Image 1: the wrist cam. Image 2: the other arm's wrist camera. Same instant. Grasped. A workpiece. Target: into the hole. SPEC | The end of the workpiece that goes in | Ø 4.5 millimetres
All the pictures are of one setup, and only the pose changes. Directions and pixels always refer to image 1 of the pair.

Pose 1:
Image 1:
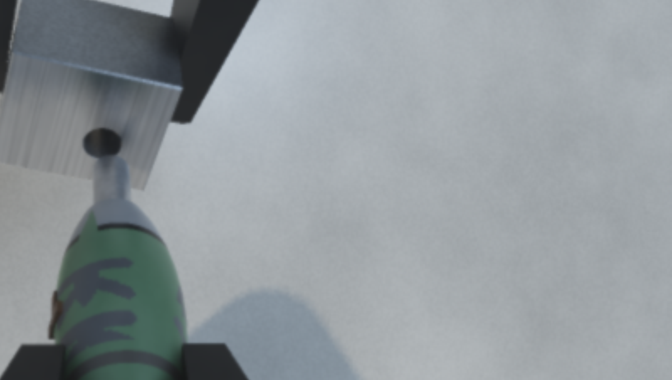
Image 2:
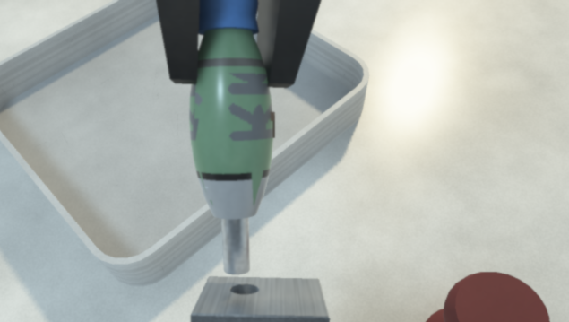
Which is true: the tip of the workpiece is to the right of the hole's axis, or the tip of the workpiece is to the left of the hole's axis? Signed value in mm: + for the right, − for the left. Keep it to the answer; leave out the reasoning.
1.0

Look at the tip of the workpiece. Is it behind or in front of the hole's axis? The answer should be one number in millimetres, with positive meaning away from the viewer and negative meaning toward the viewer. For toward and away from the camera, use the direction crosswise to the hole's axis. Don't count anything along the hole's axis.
1.6

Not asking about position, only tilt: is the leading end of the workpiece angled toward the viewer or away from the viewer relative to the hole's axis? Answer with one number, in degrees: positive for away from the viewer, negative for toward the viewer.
2
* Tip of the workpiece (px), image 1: (110, 169)
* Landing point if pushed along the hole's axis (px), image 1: (110, 154)

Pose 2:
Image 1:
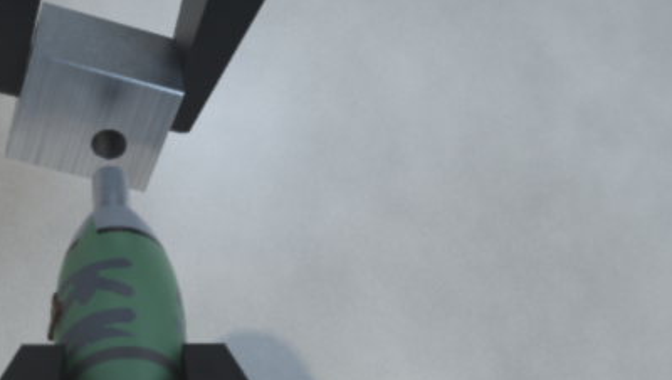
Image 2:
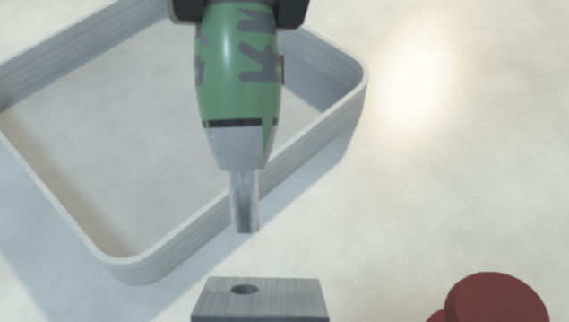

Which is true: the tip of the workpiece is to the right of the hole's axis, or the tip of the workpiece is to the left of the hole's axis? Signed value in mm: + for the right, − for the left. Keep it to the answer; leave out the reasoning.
0.2

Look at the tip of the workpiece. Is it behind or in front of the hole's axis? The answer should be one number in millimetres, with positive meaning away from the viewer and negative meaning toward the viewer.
-1.5

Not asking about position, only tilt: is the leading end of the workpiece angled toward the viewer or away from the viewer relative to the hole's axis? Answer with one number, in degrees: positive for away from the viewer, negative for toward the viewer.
0
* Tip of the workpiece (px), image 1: (109, 180)
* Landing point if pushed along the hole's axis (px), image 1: (110, 135)

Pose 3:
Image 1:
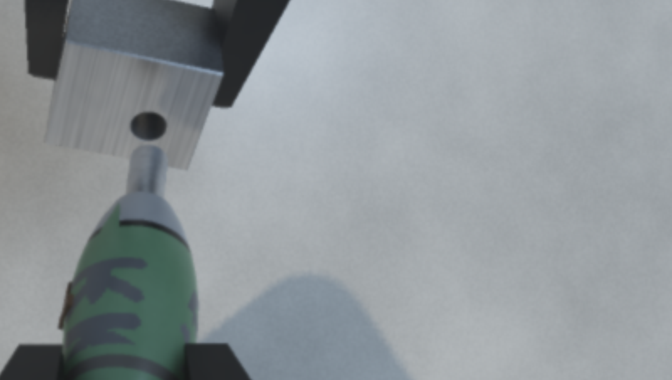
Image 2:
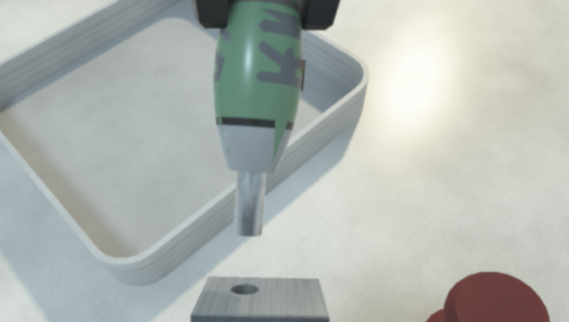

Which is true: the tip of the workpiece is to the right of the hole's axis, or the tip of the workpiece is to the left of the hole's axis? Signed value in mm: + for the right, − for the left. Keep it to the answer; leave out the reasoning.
0.1

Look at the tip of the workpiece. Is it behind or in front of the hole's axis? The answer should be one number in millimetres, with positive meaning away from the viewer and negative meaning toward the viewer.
-3.0

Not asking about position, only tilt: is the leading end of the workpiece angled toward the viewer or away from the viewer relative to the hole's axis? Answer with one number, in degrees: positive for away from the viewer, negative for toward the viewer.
-1
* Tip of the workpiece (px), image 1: (148, 158)
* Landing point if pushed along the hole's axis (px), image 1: (149, 107)
